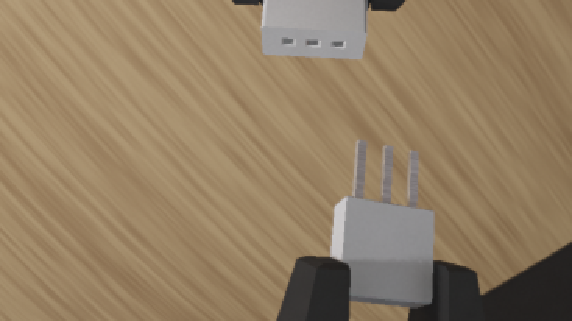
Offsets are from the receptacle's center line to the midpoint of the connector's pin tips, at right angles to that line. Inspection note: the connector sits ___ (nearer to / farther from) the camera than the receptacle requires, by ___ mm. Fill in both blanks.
Nearer to, 3.5 mm
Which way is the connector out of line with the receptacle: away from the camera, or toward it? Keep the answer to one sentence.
It is out of line toward the camera.
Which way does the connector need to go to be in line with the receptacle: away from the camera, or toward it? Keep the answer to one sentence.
It needs to go away from the camera.
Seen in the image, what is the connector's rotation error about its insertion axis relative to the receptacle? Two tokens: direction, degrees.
clockwise 15
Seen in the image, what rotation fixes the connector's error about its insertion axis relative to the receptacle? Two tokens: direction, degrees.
anticlockwise 15
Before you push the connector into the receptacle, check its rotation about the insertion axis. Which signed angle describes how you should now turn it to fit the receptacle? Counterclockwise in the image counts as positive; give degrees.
+15°
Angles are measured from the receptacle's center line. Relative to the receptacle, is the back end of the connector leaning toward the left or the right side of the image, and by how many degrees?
Toward the left side, 3 degrees
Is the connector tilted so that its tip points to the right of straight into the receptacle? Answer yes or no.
yes
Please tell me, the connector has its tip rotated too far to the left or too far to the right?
Too far to the right.
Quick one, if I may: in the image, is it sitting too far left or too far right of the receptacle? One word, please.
right
